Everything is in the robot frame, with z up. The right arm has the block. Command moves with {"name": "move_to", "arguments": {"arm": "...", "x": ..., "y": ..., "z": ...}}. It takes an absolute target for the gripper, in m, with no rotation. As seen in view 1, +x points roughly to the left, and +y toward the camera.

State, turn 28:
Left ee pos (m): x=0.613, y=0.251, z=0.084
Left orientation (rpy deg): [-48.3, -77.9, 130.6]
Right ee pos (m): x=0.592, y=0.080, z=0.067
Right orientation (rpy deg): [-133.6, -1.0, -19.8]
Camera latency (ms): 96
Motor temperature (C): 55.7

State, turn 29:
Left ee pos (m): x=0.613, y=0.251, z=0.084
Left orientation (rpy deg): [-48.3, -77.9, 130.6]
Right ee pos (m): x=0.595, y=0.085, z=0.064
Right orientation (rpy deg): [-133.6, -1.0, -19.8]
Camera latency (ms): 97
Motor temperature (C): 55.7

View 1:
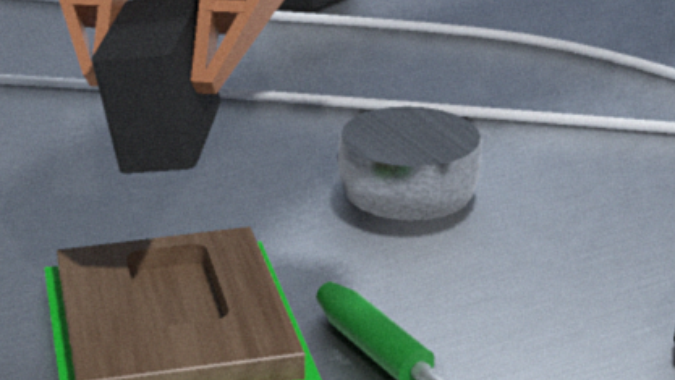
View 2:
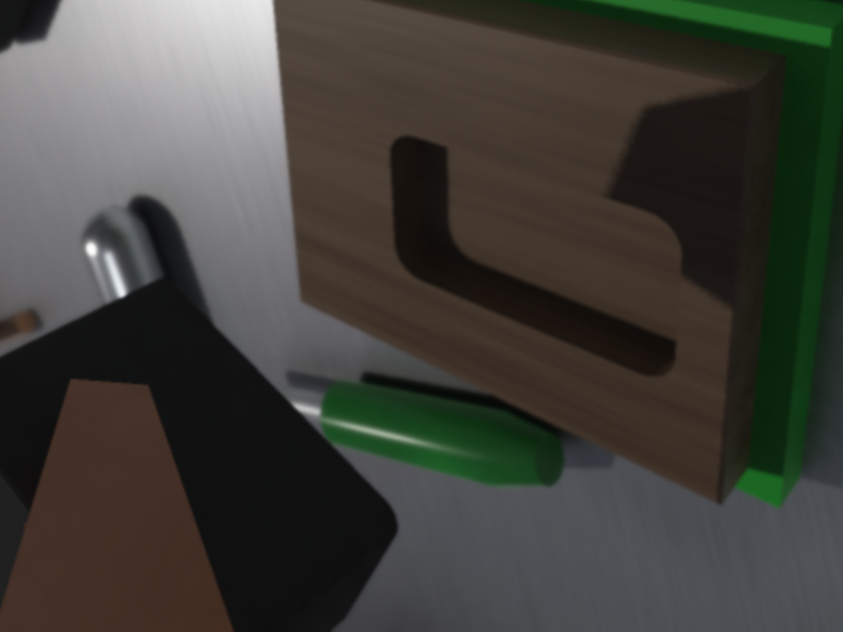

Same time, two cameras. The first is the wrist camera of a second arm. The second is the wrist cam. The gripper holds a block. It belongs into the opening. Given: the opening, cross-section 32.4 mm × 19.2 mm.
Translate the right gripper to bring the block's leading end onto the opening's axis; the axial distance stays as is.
{"name": "move_to", "arguments": {"arm": "right", "x": 0.595, "y": 0.081, "z": 0.064}}

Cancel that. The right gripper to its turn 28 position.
{"name": "move_to", "arguments": {"arm": "right", "x": 0.592, "y": 0.080, "z": 0.067}}

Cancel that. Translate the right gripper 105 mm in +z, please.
{"name": "move_to", "arguments": {"arm": "right", "x": 0.595, "y": 0.085, "z": 0.169}}
